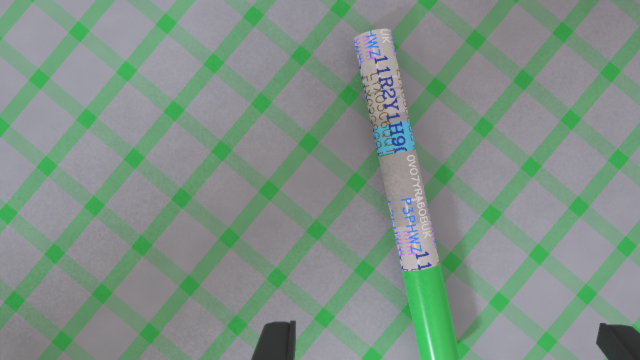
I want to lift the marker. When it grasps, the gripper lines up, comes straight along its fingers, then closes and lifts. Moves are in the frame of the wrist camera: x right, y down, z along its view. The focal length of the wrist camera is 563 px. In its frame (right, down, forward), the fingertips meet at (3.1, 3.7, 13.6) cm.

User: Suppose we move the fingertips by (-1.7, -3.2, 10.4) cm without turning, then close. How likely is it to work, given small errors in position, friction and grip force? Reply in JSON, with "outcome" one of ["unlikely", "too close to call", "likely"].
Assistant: {"outcome": "likely"}
